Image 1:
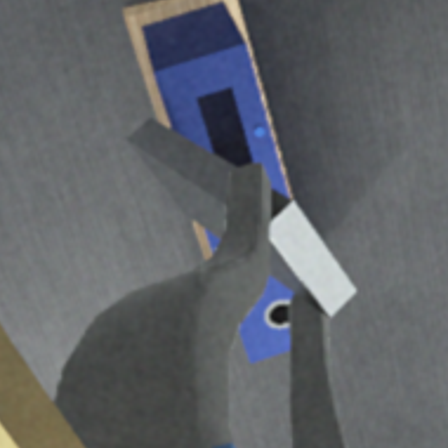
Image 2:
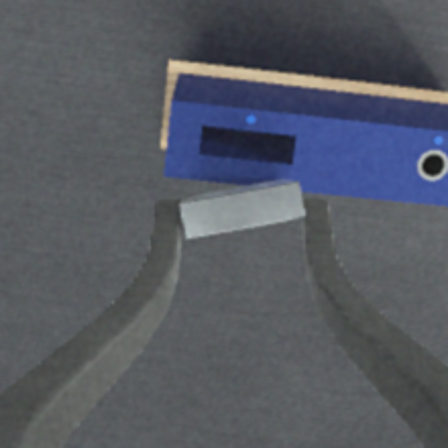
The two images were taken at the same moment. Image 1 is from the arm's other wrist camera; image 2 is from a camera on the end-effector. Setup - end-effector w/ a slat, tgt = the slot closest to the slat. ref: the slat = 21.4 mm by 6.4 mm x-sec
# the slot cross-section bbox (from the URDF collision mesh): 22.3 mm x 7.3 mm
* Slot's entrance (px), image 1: (228, 141)
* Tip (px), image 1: (167, 166)
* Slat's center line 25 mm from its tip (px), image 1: (226, 205)
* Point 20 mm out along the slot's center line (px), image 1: (246, 187)
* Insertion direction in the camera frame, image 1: [-0.21, -0.41, 0.89]
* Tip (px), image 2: (241, 200)
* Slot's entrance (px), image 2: (247, 145)
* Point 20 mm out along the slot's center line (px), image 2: (249, 174)
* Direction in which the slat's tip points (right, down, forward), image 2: [0.00, 0.07, 1.00]
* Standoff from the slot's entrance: 2.4 mm
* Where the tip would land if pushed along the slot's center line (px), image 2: (241, 196)
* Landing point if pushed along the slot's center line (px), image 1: (166, 161)

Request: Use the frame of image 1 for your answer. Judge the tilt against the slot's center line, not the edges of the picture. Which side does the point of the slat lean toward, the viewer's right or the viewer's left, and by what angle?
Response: The viewer's left, 19.9°

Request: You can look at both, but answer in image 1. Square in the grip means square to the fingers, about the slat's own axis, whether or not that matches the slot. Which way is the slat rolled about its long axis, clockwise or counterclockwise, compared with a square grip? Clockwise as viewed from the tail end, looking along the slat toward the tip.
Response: Counterclockwise

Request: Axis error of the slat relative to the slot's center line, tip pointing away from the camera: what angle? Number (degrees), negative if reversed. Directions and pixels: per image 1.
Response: 2.8

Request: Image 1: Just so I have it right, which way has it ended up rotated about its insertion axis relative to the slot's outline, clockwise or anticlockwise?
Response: Anticlockwise

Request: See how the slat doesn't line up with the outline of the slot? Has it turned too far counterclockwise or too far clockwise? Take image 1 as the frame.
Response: counterclockwise
